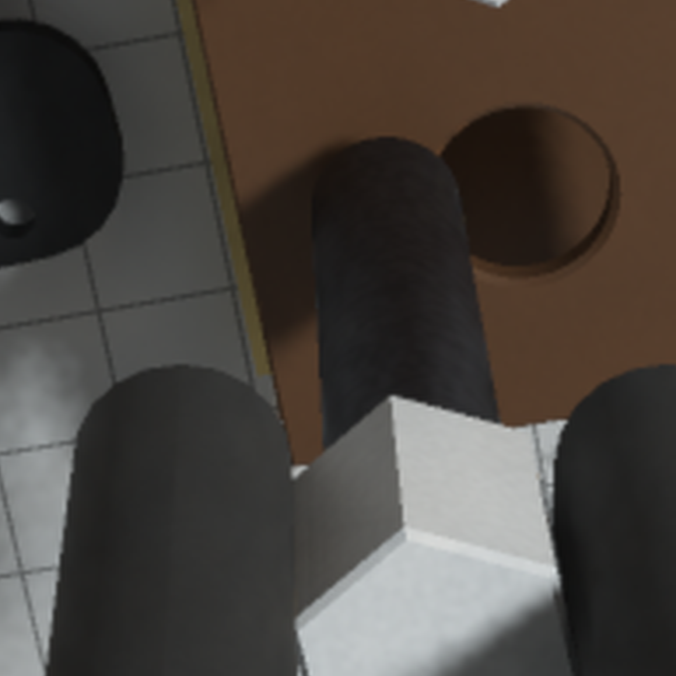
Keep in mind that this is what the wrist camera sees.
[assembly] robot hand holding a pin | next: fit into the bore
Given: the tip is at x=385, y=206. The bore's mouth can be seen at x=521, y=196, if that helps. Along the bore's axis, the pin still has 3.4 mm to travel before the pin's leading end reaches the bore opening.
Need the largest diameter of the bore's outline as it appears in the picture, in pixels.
184
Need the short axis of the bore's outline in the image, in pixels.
170
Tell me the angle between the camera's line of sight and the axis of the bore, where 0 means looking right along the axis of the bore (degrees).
22
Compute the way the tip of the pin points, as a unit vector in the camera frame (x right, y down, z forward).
[0.00, -0.30, 0.95]
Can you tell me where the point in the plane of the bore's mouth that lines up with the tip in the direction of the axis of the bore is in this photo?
x=384, y=191
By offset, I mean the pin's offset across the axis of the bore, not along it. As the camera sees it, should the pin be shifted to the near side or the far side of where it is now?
the far side
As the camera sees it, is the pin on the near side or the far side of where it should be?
the near side
